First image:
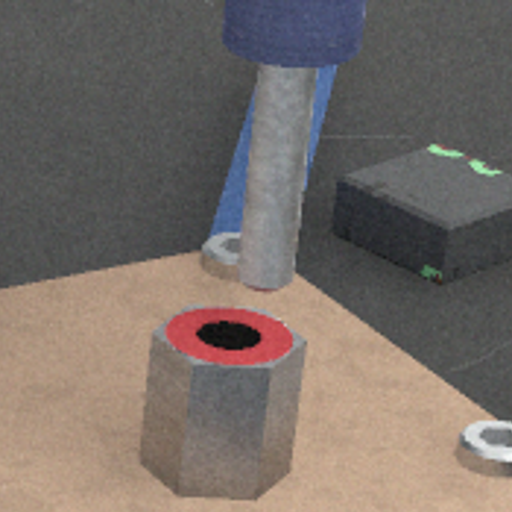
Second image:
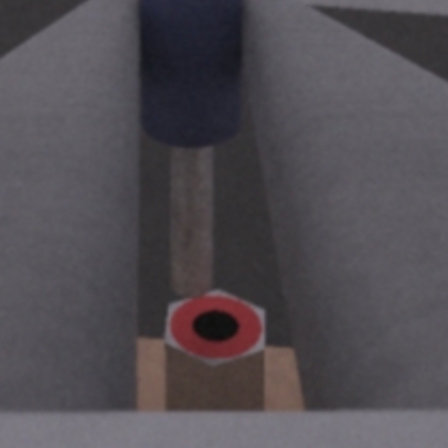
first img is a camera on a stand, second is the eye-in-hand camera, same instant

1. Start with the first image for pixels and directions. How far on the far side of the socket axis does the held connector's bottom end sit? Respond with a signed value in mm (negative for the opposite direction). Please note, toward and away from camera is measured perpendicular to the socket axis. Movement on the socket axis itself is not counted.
1
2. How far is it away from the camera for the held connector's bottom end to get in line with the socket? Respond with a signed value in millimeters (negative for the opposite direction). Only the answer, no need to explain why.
-1
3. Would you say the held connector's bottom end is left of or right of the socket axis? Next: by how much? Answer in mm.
right, 2 mm
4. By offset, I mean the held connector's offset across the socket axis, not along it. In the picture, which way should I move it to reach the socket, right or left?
left
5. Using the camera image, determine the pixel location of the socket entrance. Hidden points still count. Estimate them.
(229, 335)
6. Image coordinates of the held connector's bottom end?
(263, 283)
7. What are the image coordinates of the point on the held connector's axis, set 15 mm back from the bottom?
(286, 83)
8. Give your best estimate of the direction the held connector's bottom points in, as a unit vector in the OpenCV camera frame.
[0.00, 0.84, 0.54]
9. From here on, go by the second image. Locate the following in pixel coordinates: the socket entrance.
(215, 326)
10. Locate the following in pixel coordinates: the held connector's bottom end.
(192, 289)
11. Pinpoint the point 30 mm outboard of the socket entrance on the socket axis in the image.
(215, 41)
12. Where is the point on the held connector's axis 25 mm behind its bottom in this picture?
(190, 52)
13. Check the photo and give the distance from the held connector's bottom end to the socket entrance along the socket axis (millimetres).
4 mm
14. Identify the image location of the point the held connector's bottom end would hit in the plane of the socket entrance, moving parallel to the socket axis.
(192, 323)
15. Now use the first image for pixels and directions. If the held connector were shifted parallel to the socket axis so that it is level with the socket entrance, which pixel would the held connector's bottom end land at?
(258, 331)
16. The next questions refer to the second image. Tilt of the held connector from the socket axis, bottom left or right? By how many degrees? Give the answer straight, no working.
0°
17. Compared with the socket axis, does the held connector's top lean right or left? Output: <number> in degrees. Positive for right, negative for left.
0
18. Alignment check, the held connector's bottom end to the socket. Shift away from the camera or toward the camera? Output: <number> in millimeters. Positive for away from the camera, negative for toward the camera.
0
